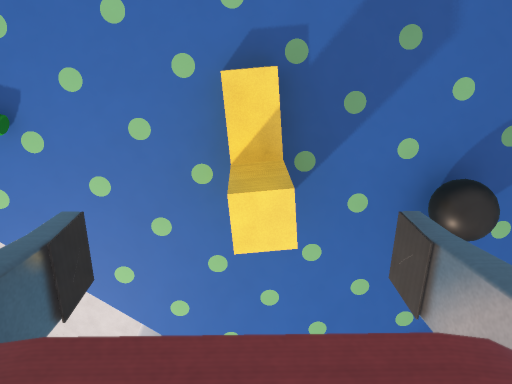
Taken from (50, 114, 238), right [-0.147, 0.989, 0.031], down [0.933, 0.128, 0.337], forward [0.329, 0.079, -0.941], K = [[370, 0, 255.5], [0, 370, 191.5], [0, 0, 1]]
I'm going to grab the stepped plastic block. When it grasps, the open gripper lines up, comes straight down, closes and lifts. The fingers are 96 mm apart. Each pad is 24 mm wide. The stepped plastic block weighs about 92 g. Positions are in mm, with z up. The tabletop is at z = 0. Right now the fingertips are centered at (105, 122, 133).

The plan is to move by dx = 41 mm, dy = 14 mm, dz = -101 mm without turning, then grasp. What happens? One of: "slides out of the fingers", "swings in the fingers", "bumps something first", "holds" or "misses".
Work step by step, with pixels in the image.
Open fingertips: (177, 230) and (334, 229)
Their height above the table: 32 mm
Way in: clear.
The fingers overlap it by 37 mm from their tips.
Width at the pads: 32 mm
Once gripped, the pads press on it head-on.
Weight: about 92 g
Center of mass: (258, 175), 27 mm horizontally from the middle of where it's gripped
The pads can hold that.
Answer: holds
